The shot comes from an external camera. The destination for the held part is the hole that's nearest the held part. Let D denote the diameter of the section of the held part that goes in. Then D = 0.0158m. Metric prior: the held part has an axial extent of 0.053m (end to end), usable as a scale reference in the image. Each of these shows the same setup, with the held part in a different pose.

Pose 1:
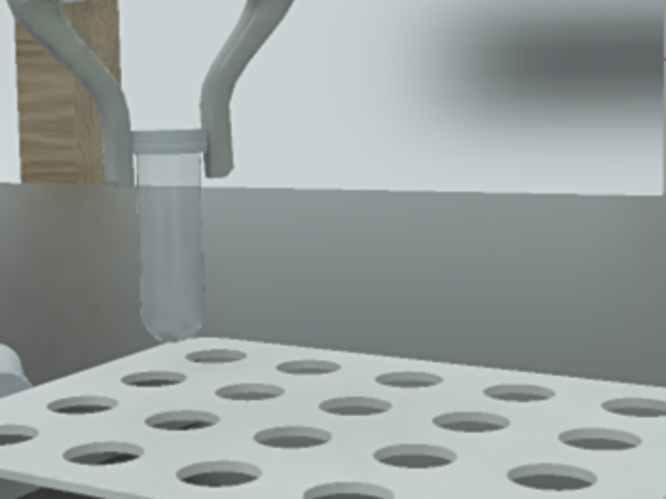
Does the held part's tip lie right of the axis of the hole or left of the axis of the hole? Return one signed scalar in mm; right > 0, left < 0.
5.3
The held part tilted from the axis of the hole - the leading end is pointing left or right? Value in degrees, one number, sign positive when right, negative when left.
0
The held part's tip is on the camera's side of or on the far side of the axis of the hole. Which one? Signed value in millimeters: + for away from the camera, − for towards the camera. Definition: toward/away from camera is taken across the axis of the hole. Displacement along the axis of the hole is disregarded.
0.7
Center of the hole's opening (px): (153, 378)
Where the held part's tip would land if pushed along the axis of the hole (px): (175, 377)

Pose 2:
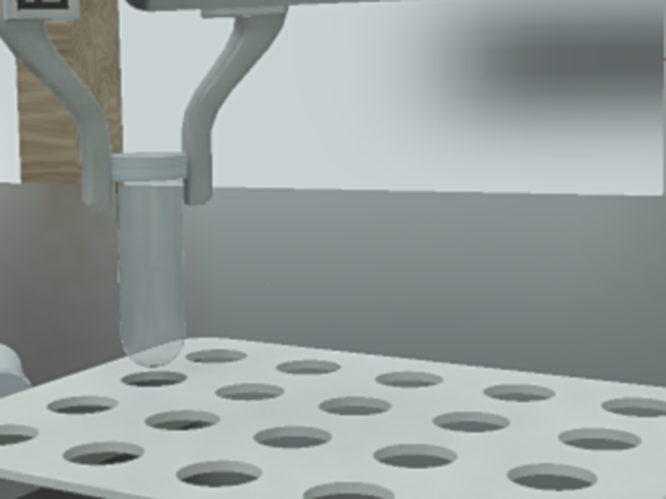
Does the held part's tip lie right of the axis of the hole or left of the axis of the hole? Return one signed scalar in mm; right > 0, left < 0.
0.1
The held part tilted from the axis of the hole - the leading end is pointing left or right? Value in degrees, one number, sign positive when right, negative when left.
0
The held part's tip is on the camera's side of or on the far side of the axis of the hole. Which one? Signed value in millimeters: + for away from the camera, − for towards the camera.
-0.1
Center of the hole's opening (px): (153, 378)
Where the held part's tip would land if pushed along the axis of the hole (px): (154, 378)

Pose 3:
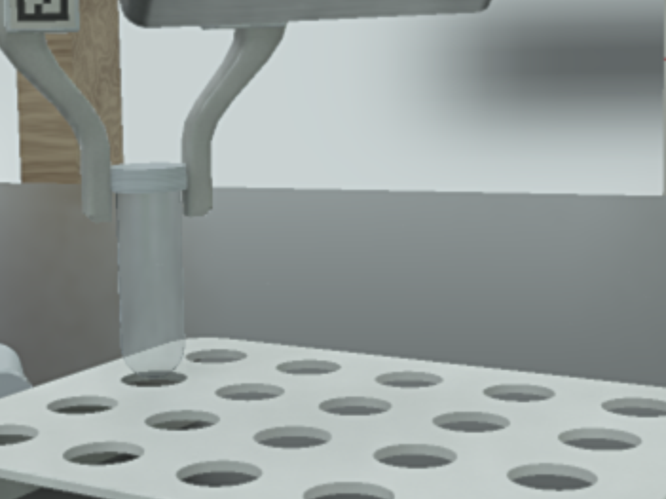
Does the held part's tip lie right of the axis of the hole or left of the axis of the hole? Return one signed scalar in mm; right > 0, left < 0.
0.0
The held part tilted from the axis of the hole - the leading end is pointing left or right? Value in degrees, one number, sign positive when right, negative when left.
0
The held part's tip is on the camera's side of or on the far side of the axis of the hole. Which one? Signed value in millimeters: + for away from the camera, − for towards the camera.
0.2
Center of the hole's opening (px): (153, 378)
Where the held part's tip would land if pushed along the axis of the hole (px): (153, 378)
